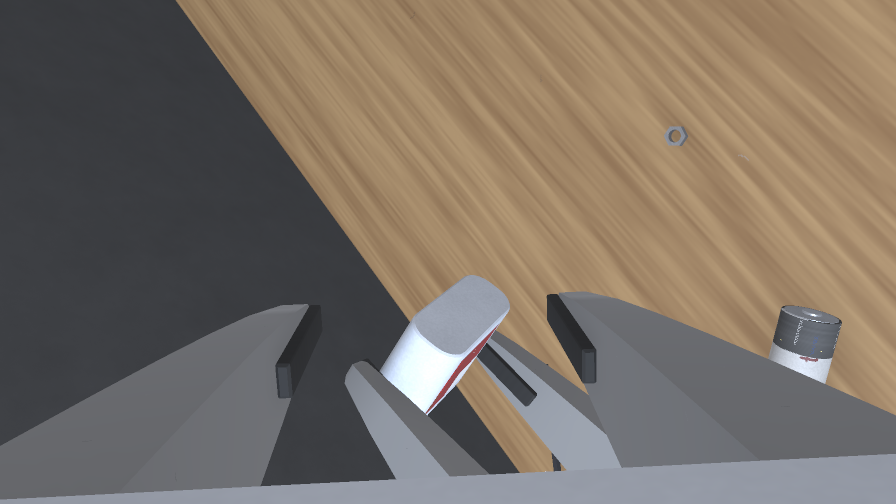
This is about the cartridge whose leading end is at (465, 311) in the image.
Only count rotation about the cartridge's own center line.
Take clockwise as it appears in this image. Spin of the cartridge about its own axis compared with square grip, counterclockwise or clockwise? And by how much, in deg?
12° counterclockwise
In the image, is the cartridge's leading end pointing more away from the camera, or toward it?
toward
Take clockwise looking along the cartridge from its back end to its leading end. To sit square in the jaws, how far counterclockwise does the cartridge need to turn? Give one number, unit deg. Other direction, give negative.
12
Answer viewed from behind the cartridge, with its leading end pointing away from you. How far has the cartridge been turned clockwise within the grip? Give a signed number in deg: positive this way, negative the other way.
12
